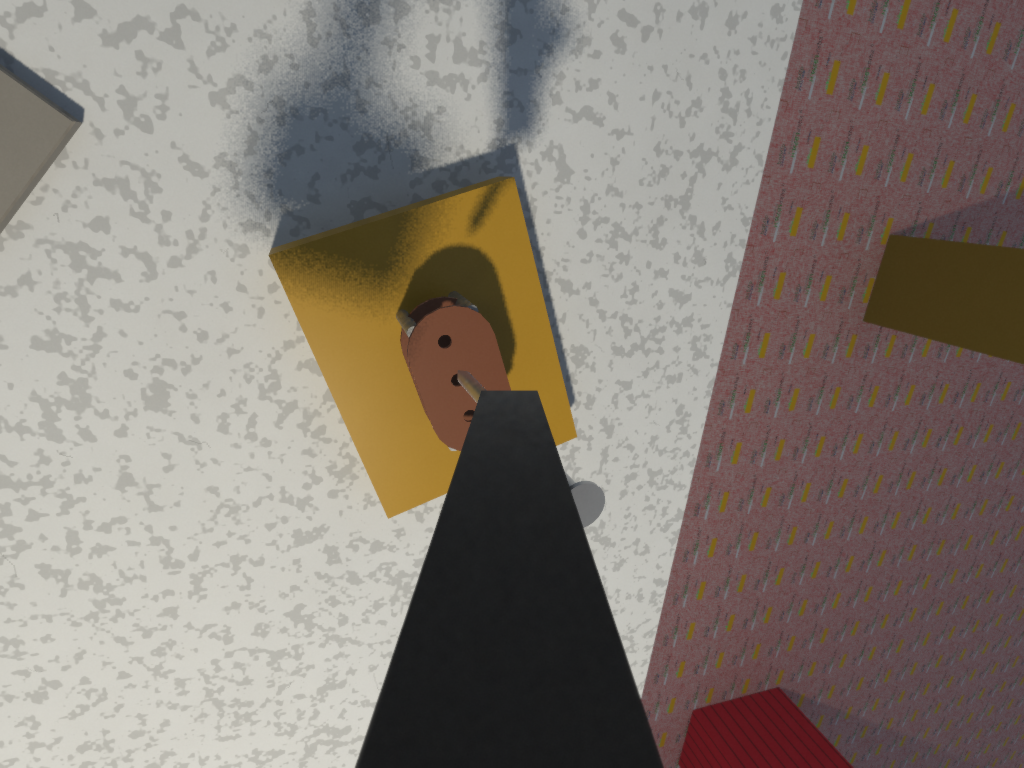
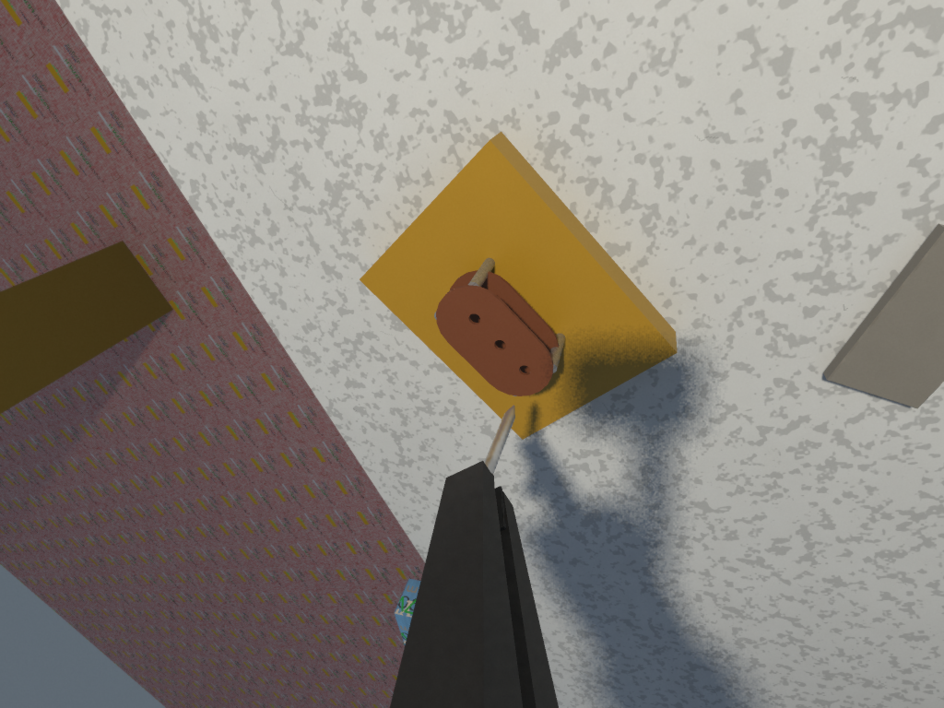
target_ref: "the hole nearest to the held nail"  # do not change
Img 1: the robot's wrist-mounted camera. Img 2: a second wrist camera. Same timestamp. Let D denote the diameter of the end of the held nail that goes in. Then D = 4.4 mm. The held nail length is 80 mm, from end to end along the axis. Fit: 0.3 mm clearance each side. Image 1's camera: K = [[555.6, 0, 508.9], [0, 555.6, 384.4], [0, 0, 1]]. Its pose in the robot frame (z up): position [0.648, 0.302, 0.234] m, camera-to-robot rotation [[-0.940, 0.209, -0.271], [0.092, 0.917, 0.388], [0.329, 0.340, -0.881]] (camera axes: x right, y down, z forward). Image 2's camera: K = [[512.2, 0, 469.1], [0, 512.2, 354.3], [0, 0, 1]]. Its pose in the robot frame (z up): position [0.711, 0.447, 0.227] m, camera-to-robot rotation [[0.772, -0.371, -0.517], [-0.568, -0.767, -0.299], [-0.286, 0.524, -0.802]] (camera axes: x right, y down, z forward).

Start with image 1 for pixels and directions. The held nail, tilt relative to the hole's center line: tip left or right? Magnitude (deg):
Left, 2 degrees
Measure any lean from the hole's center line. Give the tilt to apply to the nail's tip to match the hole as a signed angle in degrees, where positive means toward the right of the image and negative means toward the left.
+2°
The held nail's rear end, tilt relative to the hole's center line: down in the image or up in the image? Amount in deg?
0 degrees
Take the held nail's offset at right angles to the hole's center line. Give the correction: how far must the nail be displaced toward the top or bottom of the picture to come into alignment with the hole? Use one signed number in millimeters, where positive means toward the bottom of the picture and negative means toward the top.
-1 mm
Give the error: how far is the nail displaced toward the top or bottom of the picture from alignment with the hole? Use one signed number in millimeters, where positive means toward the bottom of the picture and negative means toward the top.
+1 mm
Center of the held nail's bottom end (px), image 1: (458, 371)
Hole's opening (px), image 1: (444, 341)
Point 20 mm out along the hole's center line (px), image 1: (459, 358)
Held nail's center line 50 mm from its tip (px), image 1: (519, 438)
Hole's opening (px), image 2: (524, 370)
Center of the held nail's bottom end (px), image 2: (513, 405)
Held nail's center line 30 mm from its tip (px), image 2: (491, 460)
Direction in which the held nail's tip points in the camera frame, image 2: [0.32, -0.54, 0.78]
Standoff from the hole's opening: 28 mm
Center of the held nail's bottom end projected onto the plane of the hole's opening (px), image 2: (527, 366)
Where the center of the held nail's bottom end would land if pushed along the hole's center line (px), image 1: (438, 346)
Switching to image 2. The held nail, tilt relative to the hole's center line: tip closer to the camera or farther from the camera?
Closer
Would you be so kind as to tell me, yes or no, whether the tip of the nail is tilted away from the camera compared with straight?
No
